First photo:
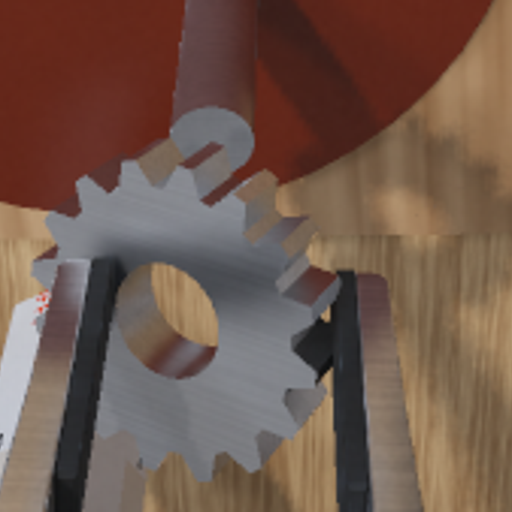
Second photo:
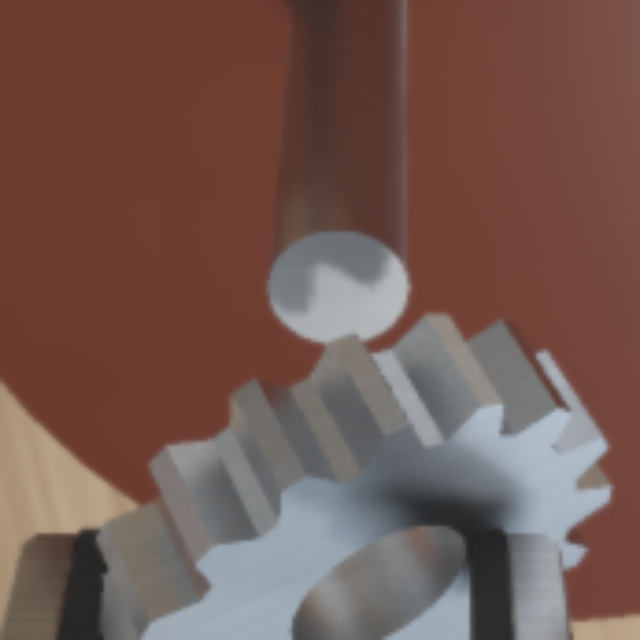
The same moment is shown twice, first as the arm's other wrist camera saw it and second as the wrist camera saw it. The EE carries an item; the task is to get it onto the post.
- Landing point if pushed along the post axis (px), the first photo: [211, 149]
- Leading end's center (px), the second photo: [330, 498]
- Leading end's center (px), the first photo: [200, 290]
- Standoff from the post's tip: 26 mm
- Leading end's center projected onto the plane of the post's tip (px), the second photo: [338, 275]

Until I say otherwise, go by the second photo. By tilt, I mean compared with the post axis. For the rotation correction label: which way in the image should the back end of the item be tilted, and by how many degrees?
Left, 27°
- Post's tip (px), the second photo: [338, 288]
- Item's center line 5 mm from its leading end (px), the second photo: [360, 554]
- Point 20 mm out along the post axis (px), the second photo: [332, 451]
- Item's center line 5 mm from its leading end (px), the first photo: [180, 308]
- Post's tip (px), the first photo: [211, 141]

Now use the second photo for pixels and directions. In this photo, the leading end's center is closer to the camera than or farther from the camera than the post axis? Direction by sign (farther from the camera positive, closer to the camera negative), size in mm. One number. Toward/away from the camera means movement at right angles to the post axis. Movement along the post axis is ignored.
-1

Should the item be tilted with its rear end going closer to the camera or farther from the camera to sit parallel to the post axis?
Closer

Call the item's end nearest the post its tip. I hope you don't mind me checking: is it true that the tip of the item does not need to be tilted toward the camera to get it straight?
Yes
